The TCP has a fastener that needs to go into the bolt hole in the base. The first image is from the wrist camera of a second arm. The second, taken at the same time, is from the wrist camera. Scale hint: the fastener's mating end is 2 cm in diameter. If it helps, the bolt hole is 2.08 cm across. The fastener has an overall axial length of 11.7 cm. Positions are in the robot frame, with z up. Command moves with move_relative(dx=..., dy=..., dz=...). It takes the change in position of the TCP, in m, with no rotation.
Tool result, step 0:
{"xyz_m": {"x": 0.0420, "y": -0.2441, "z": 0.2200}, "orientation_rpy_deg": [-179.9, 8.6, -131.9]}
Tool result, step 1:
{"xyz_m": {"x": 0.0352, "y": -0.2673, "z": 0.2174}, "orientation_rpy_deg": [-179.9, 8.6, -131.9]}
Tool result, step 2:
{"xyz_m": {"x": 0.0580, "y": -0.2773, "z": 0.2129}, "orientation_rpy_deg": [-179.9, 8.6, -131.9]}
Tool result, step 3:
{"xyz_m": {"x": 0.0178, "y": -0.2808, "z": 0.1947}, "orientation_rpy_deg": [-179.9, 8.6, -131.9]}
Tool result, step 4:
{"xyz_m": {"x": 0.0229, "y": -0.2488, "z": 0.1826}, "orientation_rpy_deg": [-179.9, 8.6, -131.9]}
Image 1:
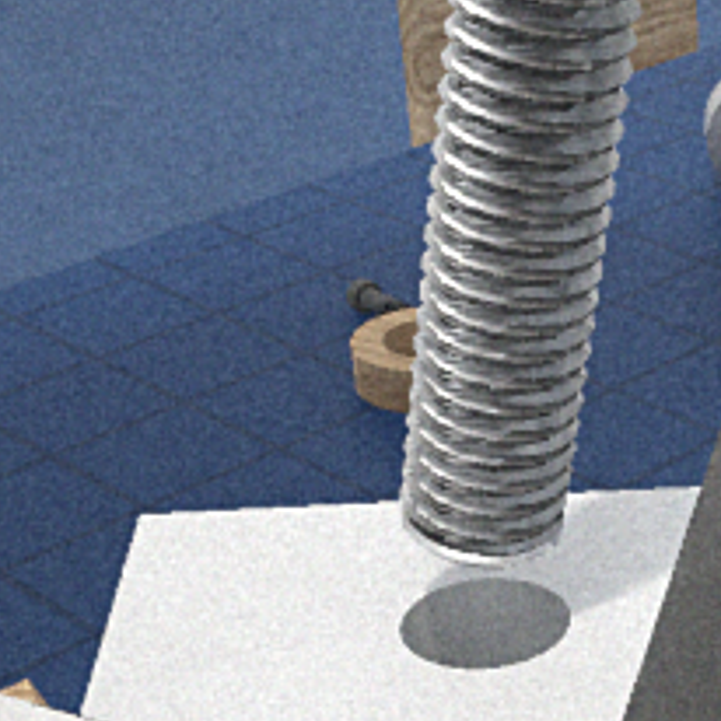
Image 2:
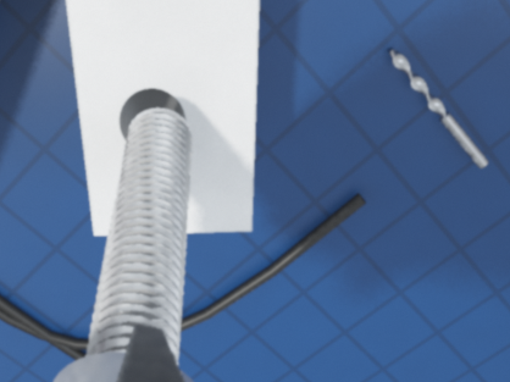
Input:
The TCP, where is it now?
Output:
{"x": 0.0229, "y": -0.2488, "z": 0.1826}

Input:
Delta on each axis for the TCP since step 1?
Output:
{"x": -0.0123, "y": 0.0185, "z": -0.0348}
